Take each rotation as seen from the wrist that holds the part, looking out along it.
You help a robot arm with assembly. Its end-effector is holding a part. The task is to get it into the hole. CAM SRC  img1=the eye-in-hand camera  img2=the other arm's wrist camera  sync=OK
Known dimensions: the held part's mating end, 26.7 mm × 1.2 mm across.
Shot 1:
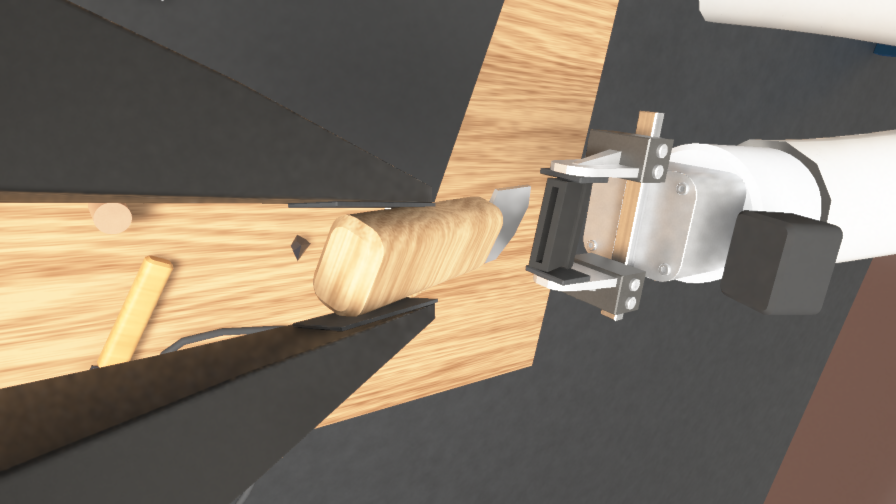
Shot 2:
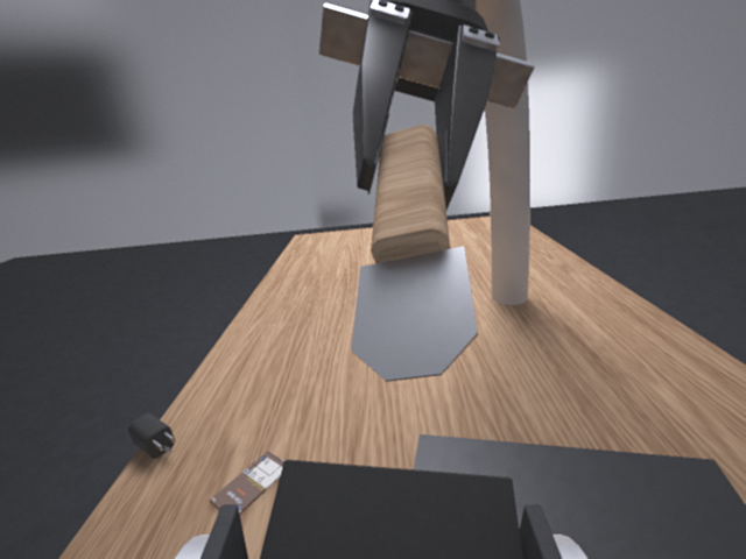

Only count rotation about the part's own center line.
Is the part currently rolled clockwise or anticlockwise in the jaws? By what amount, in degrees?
29.8 deg clockwise
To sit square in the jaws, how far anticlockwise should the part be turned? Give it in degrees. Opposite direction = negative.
29.8
